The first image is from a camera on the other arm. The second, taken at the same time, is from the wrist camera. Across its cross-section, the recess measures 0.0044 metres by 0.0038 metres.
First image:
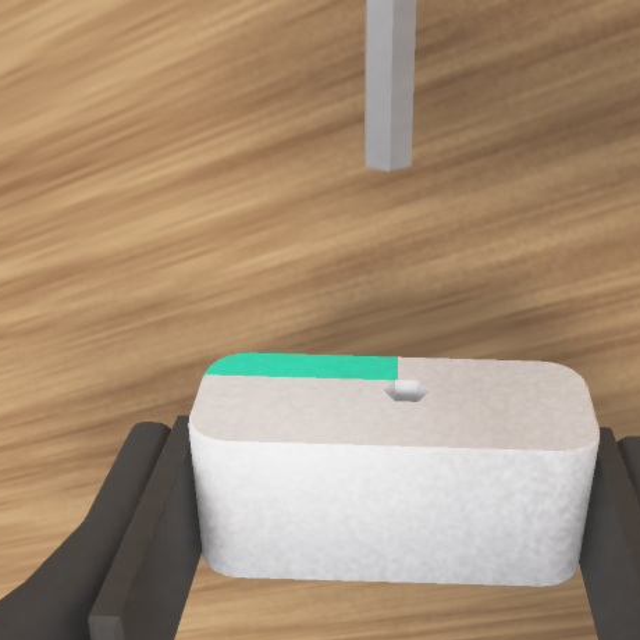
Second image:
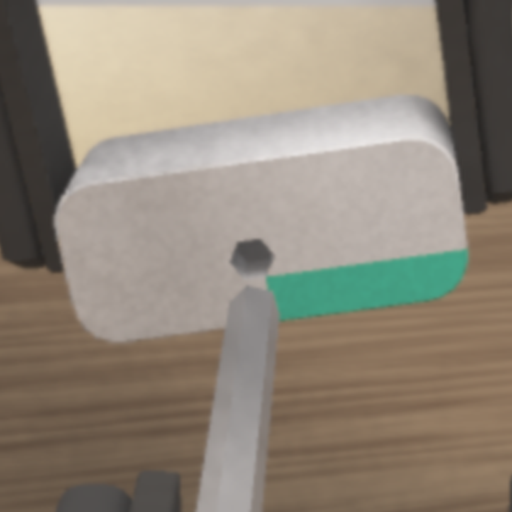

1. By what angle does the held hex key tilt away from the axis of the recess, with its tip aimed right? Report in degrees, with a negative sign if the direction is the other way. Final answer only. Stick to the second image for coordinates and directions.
-1

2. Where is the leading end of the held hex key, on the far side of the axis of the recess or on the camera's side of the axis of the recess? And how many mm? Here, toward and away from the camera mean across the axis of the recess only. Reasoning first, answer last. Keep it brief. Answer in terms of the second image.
The second image: tip at [254, 307], recess at [252, 259]
The first image: tip at [387, 165], recess at [406, 390]
Let g be the gap along the axis, d the offset away from the second image's camera, and s the offset to the right in the second image
s ≈ 0.9 mm
In the second image it looks 3.8 mm out along the axis: 0.33 g + 0.94 d - 0.01 s = 3.8
In the first image it looks 18.0 mm out along the axis: 0.85 g + 0.51 d + 0.17 s = 18.0
Solving: g = 23.5 mm, d = -4.2 mm
Final answer: camera's side, 4.2 mm

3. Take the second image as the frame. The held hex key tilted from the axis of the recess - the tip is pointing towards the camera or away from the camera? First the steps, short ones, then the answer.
If it were straight, the held hex key would be seen about 21° from end-on
It's seen about 23° from end-on
Its tail end leans 23 - 21 = 2° away from the camera, so its tip points towards the camera
Final answer: towards

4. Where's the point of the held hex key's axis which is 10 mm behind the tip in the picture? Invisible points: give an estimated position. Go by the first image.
[390, 33]

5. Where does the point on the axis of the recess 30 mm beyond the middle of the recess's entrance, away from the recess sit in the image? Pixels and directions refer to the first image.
[418, 73]

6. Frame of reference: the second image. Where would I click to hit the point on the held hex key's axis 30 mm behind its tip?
[232, 487]

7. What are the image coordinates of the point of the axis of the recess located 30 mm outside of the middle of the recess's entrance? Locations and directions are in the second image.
[229, 383]

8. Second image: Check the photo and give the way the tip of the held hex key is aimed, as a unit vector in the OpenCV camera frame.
[0.02, -0.45, 0.89]

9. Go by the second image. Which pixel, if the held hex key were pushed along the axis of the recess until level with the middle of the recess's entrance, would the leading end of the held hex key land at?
[269, 218]

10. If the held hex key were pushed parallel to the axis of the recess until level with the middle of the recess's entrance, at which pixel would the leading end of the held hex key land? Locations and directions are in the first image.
[382, 411]
